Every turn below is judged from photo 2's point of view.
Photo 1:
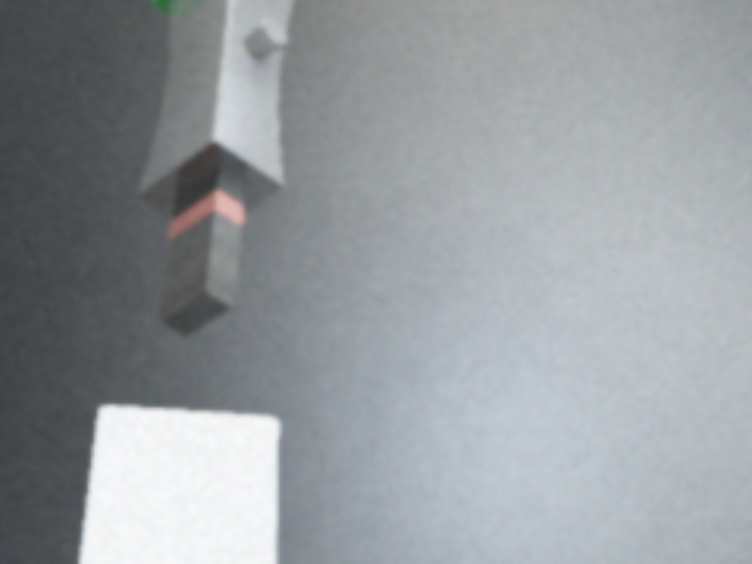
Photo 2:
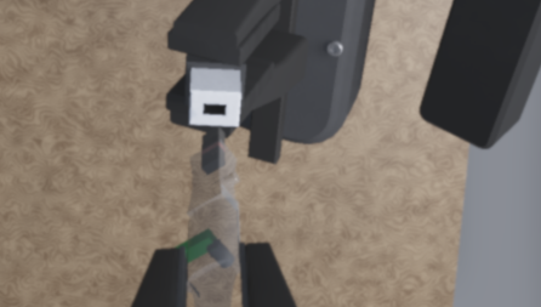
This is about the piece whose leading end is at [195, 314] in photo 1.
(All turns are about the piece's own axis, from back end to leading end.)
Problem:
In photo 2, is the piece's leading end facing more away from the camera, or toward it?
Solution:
away

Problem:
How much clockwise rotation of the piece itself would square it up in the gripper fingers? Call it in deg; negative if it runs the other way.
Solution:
+31
